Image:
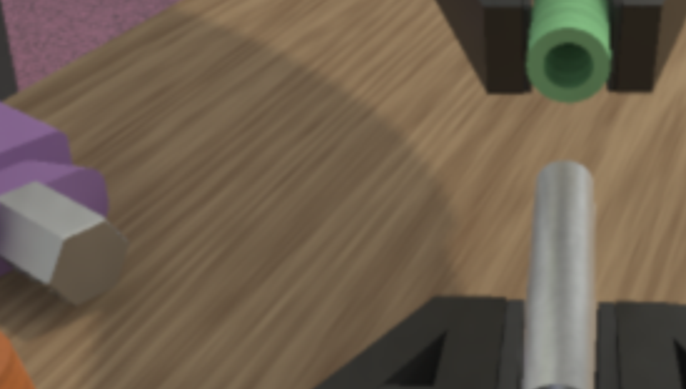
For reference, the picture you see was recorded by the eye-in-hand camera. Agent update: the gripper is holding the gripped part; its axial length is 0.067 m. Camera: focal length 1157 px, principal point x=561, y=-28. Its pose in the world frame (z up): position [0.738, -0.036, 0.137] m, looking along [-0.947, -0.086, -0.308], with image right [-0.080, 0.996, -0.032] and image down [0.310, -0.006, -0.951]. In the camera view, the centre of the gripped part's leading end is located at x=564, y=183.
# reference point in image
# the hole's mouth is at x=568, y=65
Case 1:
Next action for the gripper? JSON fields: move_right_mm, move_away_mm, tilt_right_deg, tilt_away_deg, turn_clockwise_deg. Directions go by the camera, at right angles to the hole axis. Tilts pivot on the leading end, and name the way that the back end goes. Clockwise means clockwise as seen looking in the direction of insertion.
{"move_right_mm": 0.0, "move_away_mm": 0.0, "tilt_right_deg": 0, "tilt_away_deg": 0, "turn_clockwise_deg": 0}
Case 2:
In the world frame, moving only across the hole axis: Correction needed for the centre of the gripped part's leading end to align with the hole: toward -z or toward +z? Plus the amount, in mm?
0.0 mm
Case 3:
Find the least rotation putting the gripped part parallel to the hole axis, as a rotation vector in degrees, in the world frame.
[0, 0, 0]
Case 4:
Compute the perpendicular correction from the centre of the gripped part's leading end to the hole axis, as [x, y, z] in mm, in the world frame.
[0.0, 0.0, 0.0]
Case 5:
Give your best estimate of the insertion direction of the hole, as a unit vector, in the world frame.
[-1.00, -0.06, 0.04]
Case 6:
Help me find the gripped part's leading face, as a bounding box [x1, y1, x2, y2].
[541, 162, 587, 203]
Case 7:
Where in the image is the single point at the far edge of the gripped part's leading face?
x=563, y=203
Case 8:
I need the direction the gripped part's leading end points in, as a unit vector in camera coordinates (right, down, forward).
[0.02, -0.35, 0.94]
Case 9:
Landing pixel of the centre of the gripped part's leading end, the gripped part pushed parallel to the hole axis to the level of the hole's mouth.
x=568, y=65
